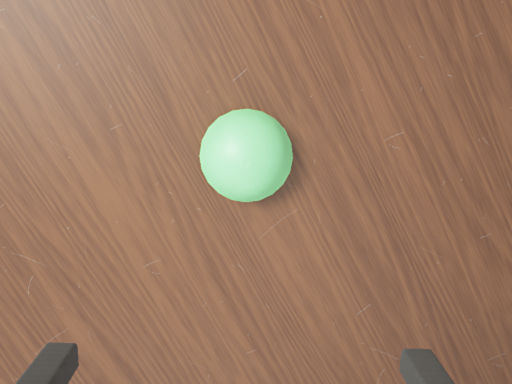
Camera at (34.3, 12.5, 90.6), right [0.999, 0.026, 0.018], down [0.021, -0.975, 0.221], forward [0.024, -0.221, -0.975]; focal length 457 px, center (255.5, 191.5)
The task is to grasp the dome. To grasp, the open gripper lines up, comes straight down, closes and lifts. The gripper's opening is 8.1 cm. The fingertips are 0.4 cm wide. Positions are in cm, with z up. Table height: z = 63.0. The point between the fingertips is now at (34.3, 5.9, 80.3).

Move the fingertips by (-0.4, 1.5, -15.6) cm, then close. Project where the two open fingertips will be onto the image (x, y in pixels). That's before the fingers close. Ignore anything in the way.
(168, 177) and (308, 180)

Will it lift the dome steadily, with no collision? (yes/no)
no

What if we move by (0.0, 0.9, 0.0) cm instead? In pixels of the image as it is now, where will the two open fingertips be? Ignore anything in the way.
(76, 323) and (402, 329)
